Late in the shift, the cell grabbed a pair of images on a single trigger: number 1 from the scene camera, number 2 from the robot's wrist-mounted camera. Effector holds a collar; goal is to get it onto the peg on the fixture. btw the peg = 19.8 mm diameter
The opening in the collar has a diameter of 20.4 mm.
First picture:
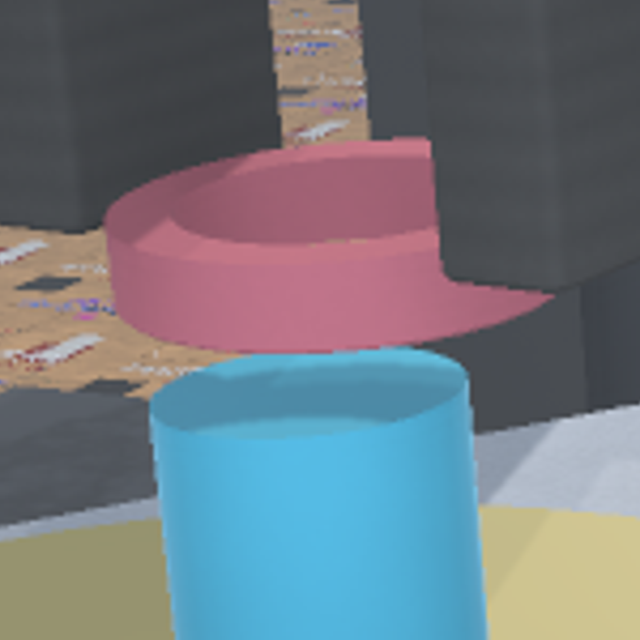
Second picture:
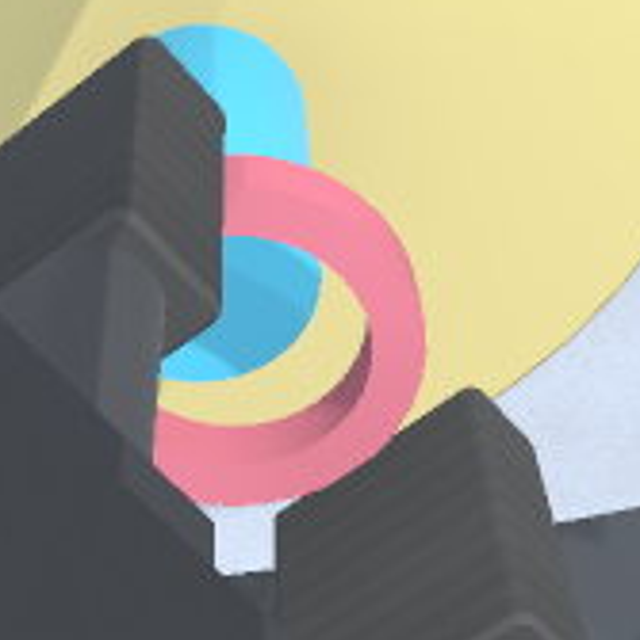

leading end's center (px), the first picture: [345, 284]
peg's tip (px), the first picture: [307, 390]
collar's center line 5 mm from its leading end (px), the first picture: [338, 205]
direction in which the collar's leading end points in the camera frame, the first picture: [0.08, 0.93, 0.35]
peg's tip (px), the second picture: [197, 277]
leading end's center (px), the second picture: [233, 317]
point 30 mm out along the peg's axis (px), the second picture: [187, 493]
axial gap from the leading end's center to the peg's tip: 6 mm
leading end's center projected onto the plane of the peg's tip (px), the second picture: [233, 278]
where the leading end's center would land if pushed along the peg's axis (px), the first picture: [354, 384]
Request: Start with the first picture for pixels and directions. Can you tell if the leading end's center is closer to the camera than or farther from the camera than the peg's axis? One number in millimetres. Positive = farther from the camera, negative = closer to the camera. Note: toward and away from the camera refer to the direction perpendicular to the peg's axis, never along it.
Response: 0
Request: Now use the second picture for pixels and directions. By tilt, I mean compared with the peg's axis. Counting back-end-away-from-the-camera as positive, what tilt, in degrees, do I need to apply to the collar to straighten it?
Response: -1.7 degrees
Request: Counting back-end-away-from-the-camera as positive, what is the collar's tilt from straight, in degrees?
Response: 1.7 degrees
